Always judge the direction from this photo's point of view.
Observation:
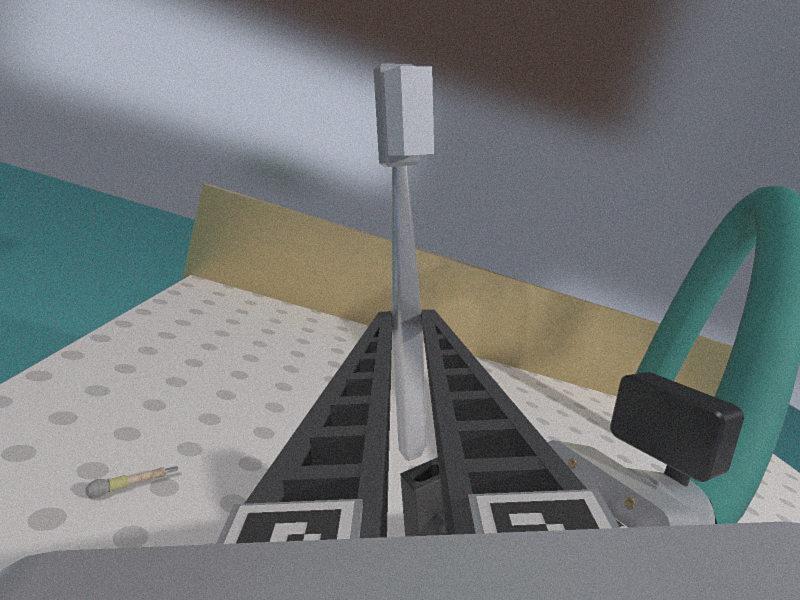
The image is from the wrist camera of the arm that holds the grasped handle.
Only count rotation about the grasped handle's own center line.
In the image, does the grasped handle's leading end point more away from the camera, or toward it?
Away

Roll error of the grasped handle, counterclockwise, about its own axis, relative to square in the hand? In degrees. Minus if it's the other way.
28.4

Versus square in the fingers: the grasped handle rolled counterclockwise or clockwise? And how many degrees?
Counterclockwise, 28.4°
